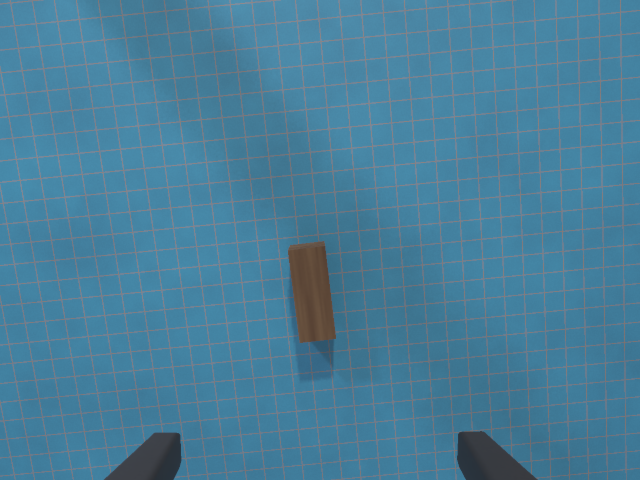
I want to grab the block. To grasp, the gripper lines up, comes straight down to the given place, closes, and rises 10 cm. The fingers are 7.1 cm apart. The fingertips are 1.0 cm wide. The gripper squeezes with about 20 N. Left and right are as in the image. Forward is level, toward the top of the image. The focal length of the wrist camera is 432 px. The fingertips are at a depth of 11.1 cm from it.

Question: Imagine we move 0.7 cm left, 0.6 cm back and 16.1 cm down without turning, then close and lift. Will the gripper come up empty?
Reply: No

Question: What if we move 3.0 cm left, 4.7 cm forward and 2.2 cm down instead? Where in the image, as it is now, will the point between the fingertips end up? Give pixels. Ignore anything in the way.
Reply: [216, 254]

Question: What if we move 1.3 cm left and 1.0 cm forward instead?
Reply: [267, 412]

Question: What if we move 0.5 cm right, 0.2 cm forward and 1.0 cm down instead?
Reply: [335, 417]
